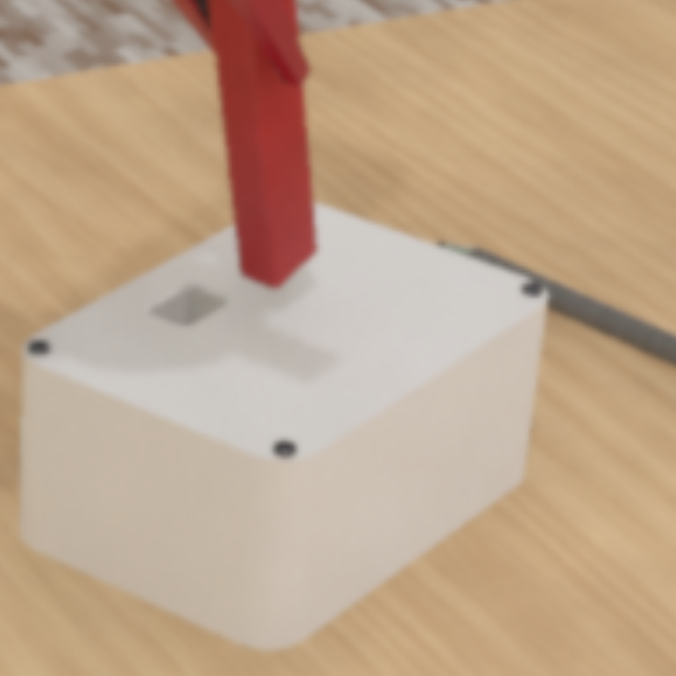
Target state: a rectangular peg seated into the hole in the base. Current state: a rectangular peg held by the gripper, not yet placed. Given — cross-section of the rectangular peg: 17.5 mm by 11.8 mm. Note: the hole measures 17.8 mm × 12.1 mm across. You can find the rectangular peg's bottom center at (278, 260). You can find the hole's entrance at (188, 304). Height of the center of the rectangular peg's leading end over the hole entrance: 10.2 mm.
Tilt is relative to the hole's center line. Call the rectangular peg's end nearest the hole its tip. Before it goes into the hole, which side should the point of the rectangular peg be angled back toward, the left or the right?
It should be angled back toward the left.

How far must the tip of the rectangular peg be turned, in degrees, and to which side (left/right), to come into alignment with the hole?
7.9 degrees, left

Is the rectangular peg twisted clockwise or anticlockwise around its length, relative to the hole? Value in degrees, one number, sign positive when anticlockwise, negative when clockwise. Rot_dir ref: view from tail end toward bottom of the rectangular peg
-0.7

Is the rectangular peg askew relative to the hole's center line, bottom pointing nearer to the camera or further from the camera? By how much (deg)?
15.0 degrees further

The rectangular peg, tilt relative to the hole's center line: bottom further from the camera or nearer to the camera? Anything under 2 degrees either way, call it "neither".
Further
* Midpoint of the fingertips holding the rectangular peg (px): (265, 67)
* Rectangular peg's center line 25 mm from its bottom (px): (270, 175)
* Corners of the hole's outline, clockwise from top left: (143, 309), (190, 283), (232, 299), (185, 325)
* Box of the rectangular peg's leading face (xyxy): [235, 230, 321, 291]
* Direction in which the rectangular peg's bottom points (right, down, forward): [0.14, 0.65, 0.75]
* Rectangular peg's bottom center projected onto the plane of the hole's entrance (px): (275, 300)
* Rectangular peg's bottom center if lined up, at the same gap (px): (190, 264)
